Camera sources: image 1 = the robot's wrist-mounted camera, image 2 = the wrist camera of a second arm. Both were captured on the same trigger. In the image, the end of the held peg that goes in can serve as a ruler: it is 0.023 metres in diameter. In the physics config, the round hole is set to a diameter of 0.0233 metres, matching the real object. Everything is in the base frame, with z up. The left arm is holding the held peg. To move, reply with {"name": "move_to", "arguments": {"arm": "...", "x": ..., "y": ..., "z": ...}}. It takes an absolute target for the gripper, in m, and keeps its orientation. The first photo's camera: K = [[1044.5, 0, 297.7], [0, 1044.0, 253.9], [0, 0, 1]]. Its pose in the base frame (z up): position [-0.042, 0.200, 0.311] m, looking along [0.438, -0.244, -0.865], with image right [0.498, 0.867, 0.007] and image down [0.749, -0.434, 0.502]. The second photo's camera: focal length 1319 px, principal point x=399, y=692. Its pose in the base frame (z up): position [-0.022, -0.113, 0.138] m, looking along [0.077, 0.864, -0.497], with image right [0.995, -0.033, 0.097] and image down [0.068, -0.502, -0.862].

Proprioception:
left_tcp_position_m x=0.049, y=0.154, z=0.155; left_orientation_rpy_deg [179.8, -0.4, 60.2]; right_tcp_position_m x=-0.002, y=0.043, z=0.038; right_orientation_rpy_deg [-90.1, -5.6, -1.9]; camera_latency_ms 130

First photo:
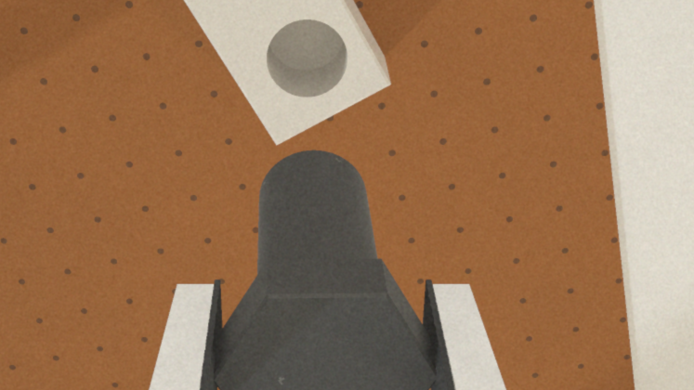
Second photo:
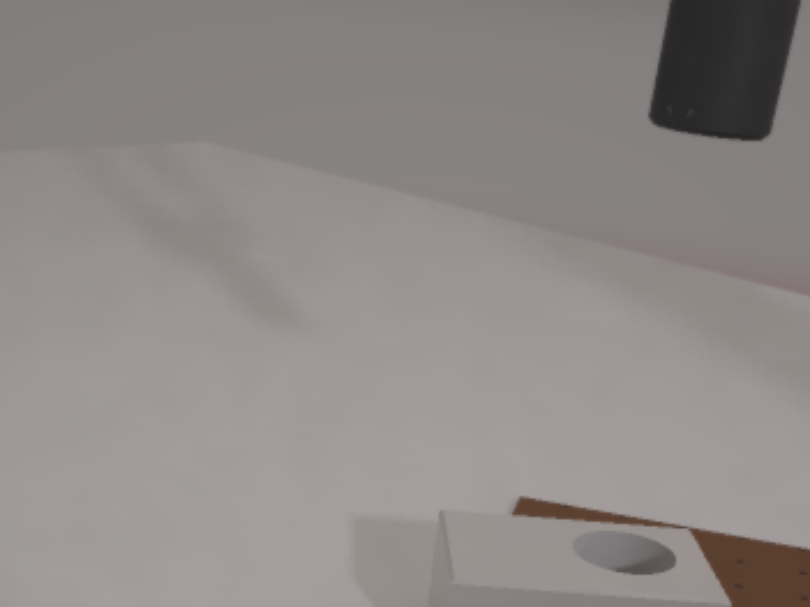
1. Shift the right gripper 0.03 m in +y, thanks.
{"name": "move_to", "arguments": {"arm": "right", "x": -0.002, "y": 0.073, "z": 0.038}}
